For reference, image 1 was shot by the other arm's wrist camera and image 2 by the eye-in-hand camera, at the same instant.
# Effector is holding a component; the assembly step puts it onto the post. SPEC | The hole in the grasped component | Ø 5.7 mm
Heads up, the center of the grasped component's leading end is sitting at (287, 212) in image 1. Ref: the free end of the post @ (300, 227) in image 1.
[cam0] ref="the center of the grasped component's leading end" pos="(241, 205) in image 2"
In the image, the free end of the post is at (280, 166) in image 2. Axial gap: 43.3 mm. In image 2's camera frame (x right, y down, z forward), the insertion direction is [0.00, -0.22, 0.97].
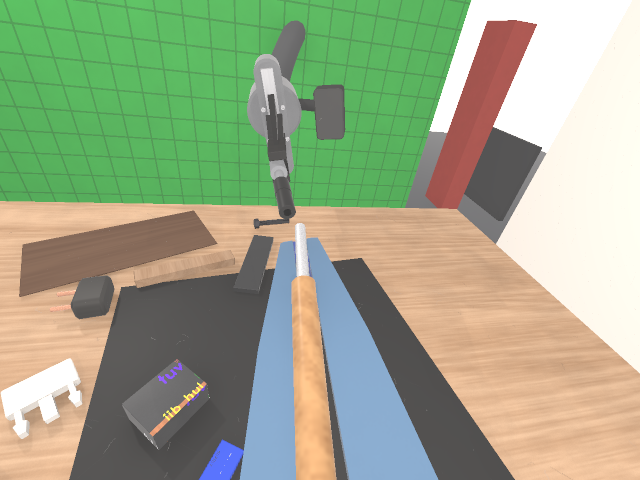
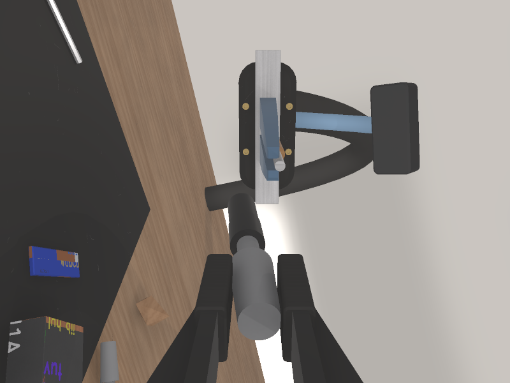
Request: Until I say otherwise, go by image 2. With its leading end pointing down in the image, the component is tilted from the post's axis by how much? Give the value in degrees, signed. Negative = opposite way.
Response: -7
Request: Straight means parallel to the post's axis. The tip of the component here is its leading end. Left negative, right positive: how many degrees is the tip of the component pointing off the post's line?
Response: -5°
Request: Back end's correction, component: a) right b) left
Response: b
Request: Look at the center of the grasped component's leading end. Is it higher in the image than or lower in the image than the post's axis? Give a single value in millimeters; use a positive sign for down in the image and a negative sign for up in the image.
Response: 9
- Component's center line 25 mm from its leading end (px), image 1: (283, 191)
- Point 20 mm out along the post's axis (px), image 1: (298, 206)
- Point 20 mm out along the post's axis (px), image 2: (282, 173)
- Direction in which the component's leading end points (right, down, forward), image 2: [-0.08, -0.33, 0.94]
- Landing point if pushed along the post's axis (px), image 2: (243, 183)
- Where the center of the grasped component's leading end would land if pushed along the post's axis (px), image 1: (287, 256)
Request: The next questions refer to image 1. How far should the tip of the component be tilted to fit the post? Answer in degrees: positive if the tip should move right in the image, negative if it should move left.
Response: -7°
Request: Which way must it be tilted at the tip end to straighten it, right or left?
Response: left
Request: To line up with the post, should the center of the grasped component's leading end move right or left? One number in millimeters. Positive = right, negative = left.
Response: 7
